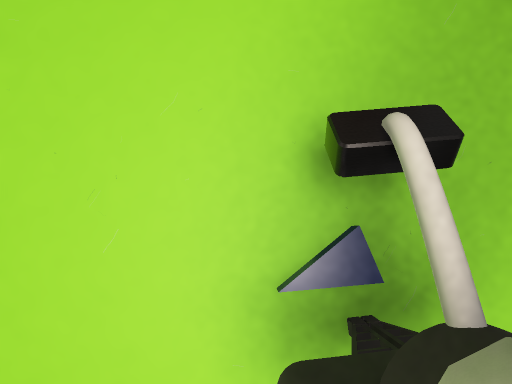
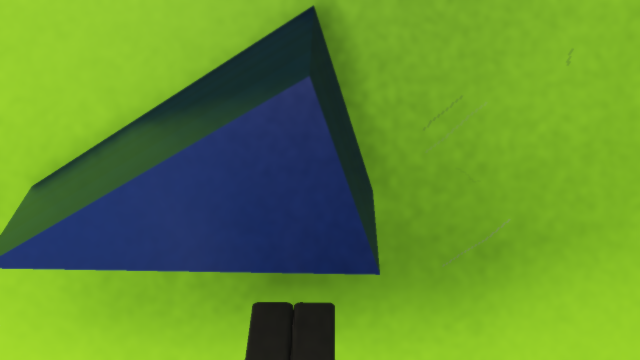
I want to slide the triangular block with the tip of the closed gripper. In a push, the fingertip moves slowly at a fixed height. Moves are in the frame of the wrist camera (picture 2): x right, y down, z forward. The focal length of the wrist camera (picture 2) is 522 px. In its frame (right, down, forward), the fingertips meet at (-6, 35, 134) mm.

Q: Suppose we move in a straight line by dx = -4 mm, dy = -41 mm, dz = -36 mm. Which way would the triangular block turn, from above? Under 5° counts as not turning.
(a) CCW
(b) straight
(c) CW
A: a
